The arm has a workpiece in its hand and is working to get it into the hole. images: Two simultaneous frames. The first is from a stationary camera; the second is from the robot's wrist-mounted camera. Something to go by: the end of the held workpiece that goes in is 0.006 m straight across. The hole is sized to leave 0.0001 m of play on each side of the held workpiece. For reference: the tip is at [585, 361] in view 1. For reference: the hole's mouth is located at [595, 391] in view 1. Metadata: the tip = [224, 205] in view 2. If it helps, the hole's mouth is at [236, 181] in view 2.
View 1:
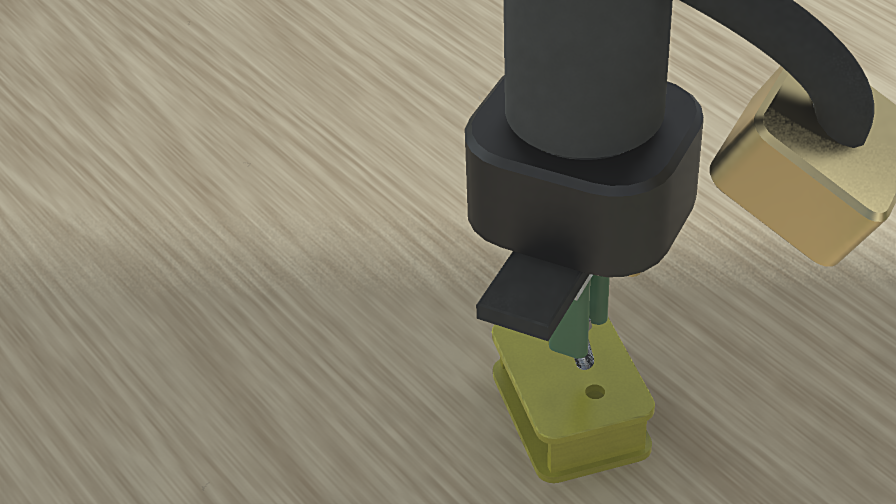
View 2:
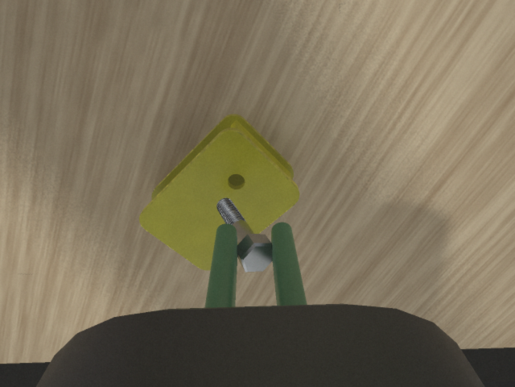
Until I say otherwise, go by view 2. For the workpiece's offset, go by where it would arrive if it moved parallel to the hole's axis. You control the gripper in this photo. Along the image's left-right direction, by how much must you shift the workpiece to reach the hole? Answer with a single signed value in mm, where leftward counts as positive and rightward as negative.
-3 mm

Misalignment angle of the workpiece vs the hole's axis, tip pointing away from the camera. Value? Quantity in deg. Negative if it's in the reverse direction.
3

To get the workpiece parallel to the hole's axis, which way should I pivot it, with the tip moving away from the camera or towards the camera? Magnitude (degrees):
3° towards

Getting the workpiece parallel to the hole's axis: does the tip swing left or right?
right

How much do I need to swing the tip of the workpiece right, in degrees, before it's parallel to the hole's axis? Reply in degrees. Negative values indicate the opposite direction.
21

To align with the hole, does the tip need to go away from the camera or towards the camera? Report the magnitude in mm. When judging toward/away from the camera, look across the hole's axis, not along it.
6 mm towards

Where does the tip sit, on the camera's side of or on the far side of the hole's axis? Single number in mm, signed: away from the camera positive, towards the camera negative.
6
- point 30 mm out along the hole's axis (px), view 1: [597, 323]
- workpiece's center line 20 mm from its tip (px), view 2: [244, 236]
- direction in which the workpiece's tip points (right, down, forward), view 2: [-0.38, -0.43, 0.82]
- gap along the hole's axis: 7 mm
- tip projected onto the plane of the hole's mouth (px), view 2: [225, 194]
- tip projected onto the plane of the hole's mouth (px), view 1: [584, 377]
